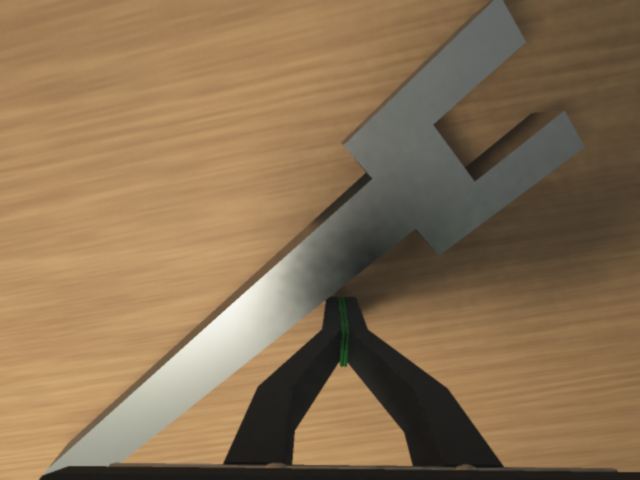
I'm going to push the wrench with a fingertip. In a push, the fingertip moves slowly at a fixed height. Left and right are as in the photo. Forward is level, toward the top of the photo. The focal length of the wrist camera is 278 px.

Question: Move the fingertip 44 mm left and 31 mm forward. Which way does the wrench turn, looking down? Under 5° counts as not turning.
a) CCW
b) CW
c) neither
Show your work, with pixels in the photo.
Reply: The push goes from [340, 312] to [232, 248].
In the photo, it goes mostly left.
The center of mass is at [252, 316].
The push's line passes above the center of mass.
Pushing left, above the center of mass, turns it counterclockwise.
Answer: a
